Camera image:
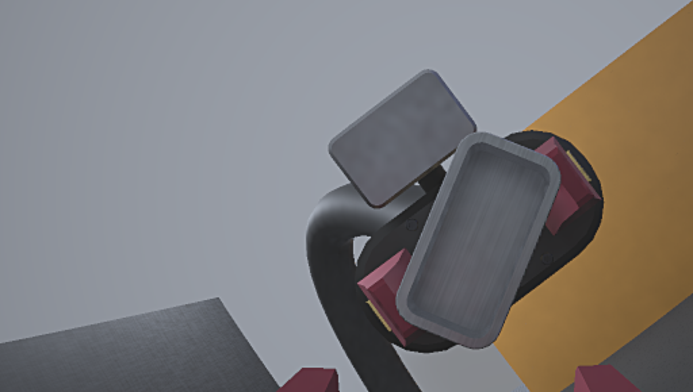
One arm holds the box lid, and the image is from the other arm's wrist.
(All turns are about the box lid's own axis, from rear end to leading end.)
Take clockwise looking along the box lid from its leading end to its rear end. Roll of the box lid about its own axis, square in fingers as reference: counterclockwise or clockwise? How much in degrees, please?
31° counterclockwise
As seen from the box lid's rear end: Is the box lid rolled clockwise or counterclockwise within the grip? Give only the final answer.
Clockwise
